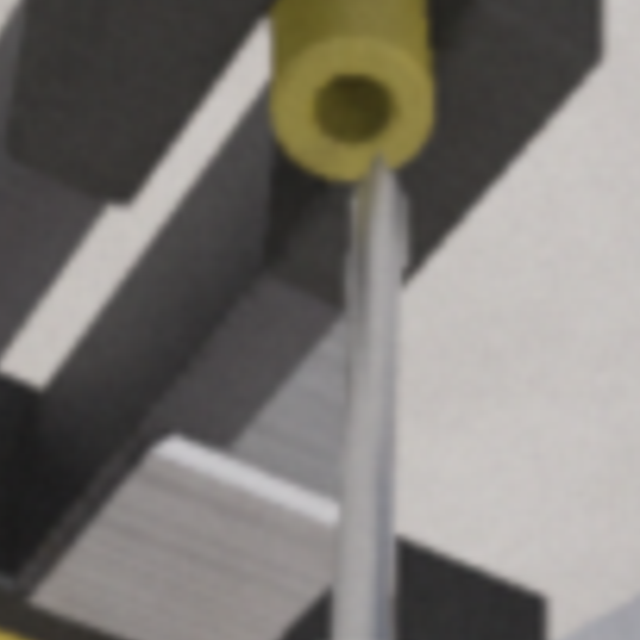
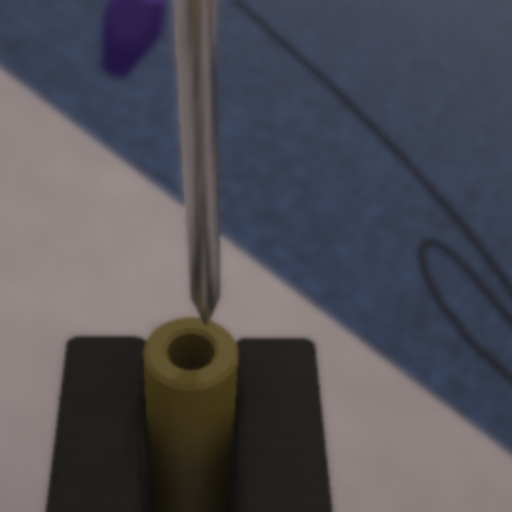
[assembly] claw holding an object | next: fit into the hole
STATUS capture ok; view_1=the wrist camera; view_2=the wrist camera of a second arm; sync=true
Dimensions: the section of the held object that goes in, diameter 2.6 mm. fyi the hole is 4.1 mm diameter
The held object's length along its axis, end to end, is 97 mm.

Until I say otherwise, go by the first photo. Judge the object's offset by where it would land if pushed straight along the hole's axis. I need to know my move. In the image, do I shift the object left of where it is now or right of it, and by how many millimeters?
Left of it, 1.2 mm

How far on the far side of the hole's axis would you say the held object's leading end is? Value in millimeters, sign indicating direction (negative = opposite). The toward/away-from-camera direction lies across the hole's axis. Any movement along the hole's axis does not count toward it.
0.5

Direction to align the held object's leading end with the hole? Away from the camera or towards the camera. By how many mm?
0.5 mm towards

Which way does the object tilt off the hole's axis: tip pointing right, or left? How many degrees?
4° right

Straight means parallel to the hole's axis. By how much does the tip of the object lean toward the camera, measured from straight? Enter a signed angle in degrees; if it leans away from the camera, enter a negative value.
2°

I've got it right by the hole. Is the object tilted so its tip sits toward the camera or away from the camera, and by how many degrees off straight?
Tip toward the camera, 2°
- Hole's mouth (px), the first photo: (353, 114)
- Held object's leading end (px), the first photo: (380, 154)
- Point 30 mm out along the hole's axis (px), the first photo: (381, 511)
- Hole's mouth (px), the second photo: (190, 348)
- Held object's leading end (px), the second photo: (206, 323)
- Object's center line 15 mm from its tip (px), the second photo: (201, 191)
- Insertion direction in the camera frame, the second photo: [-0.01, 0.78, 0.63]
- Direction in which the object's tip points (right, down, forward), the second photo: [0.03, 0.73, 0.68]
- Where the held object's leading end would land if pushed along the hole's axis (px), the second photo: (205, 346)
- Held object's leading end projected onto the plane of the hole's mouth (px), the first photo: (377, 120)

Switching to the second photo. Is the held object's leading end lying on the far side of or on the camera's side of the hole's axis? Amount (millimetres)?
0.3 mm to the far side
